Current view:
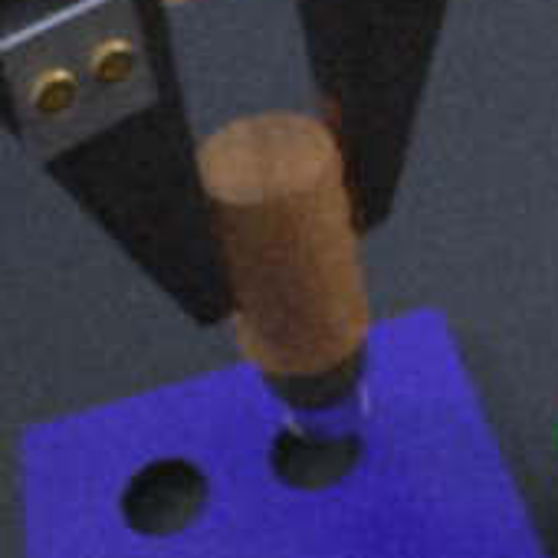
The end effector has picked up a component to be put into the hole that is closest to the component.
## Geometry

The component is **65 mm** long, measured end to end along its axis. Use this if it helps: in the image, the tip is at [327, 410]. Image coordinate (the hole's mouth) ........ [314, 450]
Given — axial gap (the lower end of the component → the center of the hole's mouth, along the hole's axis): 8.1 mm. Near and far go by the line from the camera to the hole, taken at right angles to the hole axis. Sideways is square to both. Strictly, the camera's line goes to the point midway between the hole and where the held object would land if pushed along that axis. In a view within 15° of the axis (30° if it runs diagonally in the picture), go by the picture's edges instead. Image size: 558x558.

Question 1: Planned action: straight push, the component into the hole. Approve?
No. Swing the component's top 2° left, pivoting on its tip. Shift the component 5.3 mm left and 2.2 mm to the near side. Then guide it straight in.
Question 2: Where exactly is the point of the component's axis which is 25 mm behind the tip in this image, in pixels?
[304, 327]
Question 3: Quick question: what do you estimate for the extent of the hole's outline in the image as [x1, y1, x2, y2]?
[271, 413, 359, 488]
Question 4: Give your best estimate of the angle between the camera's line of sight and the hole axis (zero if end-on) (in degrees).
38
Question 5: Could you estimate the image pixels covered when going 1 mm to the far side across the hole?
3.8
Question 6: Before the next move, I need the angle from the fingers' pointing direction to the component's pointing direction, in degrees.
0
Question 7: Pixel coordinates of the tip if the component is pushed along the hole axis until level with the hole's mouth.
[335, 434]
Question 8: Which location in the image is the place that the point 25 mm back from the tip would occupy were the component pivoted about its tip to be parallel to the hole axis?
[299, 327]
